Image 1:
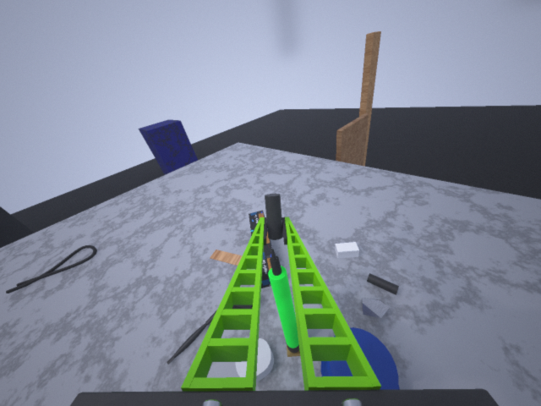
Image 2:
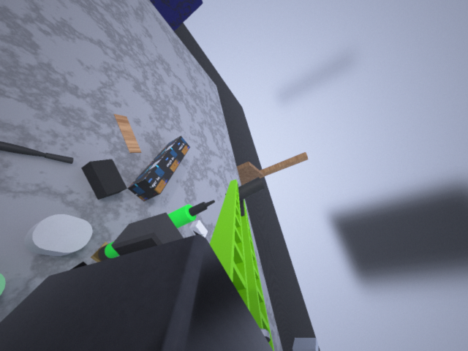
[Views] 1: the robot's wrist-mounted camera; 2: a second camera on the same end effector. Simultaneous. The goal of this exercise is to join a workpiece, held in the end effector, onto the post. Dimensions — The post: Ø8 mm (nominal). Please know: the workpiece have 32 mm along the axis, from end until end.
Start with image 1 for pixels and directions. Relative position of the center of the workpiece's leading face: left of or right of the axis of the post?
right
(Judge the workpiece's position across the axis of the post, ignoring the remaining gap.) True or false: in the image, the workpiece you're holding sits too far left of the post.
False
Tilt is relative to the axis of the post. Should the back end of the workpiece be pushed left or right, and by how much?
Left, 7°
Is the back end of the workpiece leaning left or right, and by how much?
Right, 7°
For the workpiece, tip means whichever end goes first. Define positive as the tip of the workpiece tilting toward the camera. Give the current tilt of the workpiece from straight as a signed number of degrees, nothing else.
13
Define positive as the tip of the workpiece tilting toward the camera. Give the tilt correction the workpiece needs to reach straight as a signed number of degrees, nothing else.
-13
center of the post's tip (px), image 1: (272, 249)
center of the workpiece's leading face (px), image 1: (275, 237)
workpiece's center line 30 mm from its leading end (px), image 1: (272, 198)
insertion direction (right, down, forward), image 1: [0.18, 0.89, 0.42]
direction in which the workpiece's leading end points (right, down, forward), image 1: [0.08, 0.98, 0.21]
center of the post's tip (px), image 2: (214, 201)
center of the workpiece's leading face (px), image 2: (227, 199)
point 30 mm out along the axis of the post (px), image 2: (245, 186)
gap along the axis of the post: 10.7 mm
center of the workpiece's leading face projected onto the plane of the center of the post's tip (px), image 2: (217, 204)
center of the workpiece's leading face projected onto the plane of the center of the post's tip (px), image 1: (278, 248)
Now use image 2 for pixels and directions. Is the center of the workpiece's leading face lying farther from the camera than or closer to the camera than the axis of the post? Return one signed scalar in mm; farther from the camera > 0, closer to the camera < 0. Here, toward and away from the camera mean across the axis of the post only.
+2.6
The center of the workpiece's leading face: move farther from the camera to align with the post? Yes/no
no
